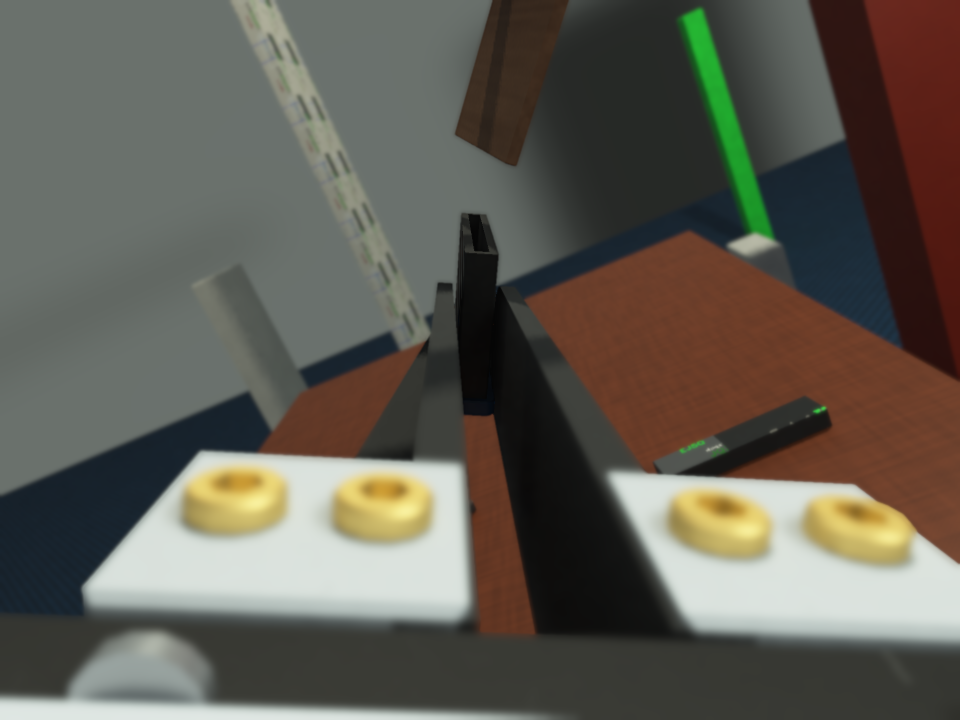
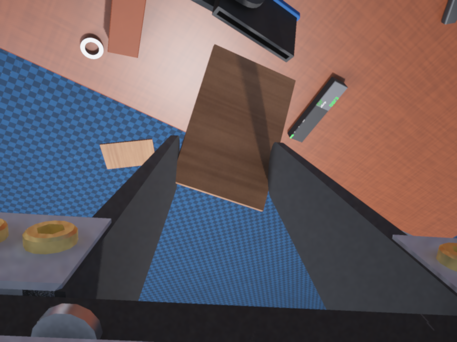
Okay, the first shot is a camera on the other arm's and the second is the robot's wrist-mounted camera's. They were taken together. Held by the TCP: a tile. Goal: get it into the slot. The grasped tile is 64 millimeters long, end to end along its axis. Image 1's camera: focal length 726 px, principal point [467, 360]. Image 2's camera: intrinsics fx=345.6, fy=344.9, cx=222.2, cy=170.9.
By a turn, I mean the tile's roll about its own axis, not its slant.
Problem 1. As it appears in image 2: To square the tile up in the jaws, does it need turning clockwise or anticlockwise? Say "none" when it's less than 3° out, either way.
anticlockwise

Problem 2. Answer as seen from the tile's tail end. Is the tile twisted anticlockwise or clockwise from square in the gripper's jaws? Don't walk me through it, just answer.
clockwise

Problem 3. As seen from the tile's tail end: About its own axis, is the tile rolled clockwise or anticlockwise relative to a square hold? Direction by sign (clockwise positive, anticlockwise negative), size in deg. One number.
+15

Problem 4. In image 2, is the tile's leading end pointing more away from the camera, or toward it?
away
